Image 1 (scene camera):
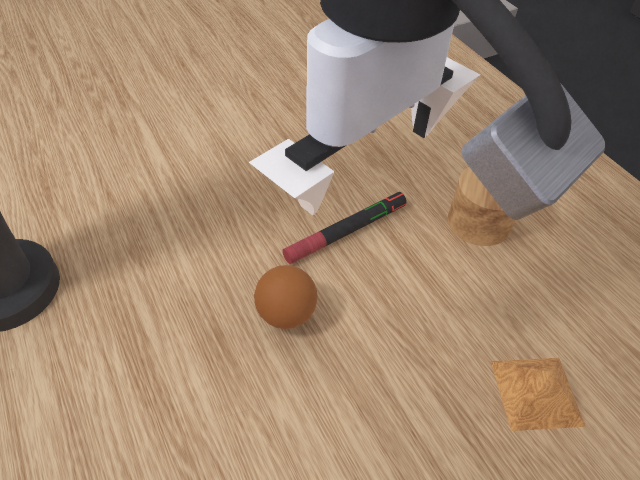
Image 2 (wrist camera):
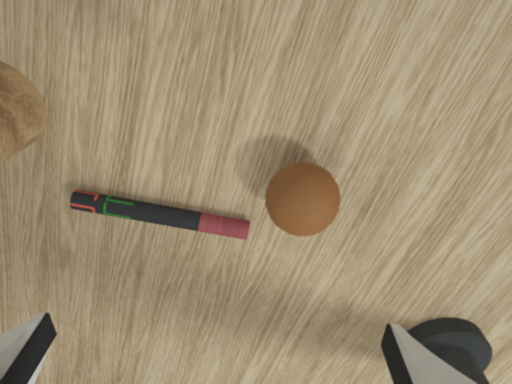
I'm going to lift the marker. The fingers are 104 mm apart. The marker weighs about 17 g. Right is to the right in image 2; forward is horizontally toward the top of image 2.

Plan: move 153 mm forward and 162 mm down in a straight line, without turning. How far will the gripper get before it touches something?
About 206 mm
